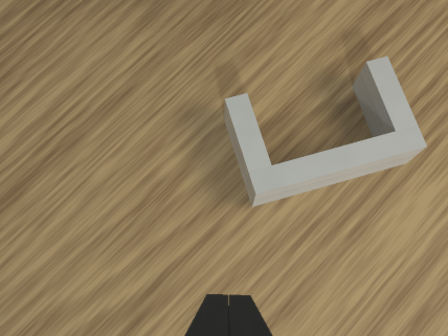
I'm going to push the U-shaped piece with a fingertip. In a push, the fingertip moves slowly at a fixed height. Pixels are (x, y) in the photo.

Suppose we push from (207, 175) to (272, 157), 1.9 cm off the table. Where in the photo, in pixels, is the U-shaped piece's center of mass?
(324, 145)

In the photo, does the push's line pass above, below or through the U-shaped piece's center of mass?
Through it

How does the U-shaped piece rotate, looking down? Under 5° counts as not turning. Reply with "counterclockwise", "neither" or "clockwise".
neither
